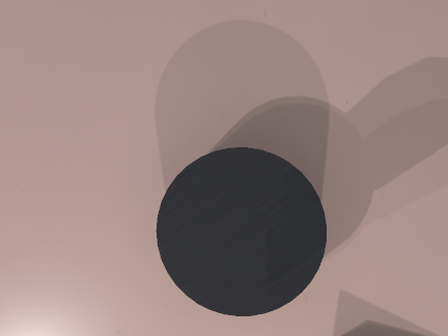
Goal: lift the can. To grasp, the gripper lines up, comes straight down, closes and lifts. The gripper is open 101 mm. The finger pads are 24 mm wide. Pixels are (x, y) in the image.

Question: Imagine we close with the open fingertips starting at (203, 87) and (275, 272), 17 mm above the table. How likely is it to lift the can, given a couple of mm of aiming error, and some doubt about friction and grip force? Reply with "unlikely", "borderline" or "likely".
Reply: unlikely
